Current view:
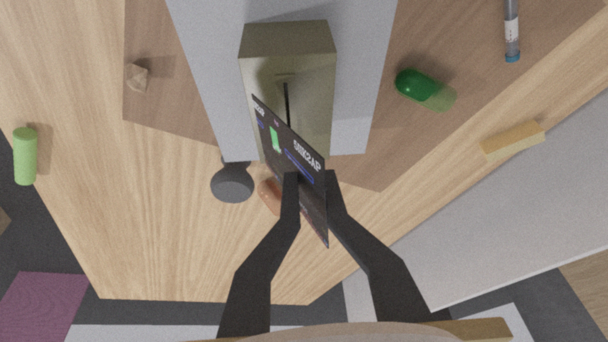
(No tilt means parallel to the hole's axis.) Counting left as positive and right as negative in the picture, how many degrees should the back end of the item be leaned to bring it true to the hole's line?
22°

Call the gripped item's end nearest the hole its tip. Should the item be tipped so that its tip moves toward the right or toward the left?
Its tip should move toward the right.

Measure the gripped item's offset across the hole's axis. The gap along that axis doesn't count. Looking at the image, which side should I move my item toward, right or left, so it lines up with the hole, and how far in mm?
Right, 19.5 mm

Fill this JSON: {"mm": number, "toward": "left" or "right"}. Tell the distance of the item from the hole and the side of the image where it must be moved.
{"mm": 19.5, "toward": "right"}

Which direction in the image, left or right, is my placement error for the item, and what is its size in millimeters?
Left, 19.5 mm

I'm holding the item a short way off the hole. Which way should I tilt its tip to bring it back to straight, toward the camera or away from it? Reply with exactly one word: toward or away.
toward

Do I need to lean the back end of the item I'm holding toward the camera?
No.
